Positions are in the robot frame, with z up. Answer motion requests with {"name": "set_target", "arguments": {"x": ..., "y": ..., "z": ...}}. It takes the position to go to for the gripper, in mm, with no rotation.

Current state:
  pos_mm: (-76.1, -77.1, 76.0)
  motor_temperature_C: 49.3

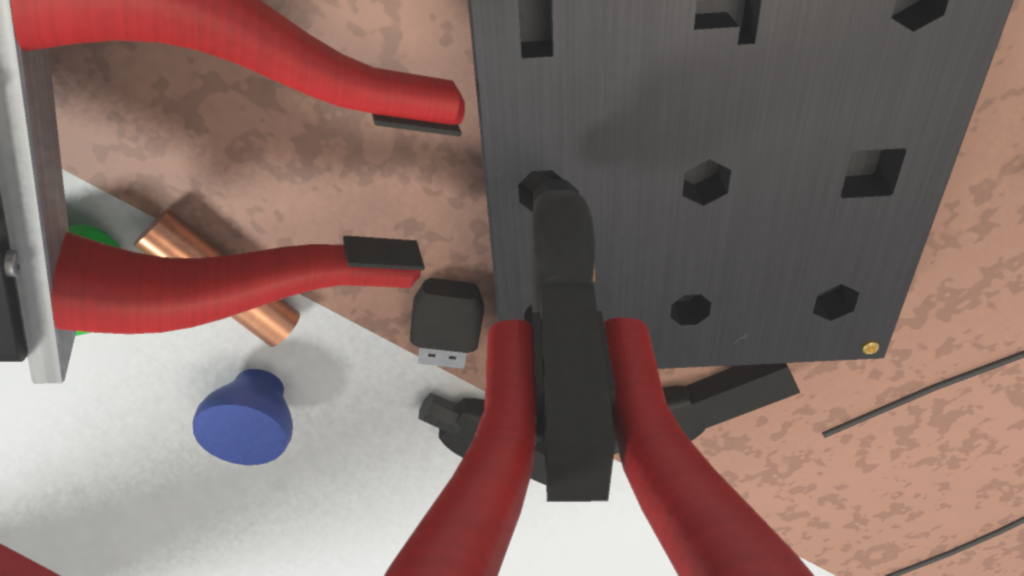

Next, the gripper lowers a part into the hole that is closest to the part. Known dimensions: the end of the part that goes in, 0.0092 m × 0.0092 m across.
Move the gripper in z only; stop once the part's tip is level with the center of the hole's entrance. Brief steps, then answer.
Now at (-76.1, -77.1, 76.0)
Move by (0.0, 0.0, -12.7)
x: -76.1 + 0.0 = -76.1
y: -77.1 + 0.0 = -77.1
z: 76.0 - 12.7 = 63.3
Final answer: {"name": "set_target", "arguments": {"x": -76.1, "y": -77.1, "z": 63.3}}
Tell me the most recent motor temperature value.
49.3 C
